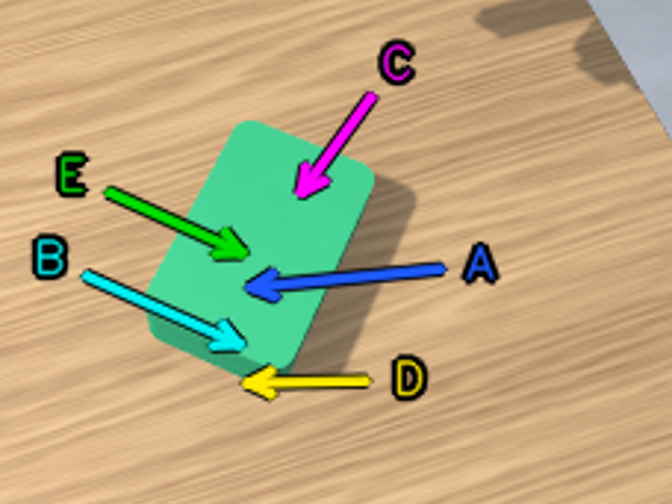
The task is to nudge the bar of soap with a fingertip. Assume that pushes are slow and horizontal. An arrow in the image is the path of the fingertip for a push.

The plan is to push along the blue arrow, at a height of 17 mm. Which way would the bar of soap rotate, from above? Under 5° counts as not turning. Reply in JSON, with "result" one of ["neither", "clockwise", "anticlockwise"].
{"result": "clockwise"}
